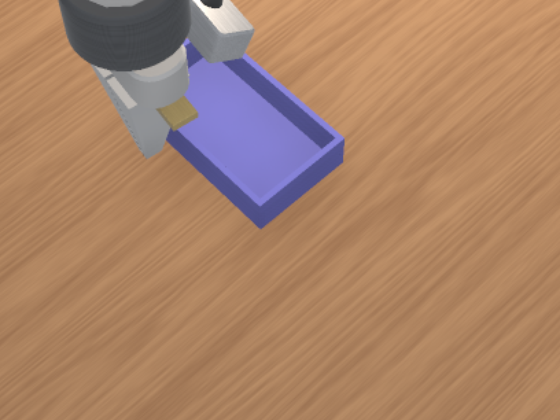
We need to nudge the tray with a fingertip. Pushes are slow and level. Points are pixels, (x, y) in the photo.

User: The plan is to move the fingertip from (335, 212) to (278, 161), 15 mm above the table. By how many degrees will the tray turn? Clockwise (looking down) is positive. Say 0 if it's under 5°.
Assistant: 0
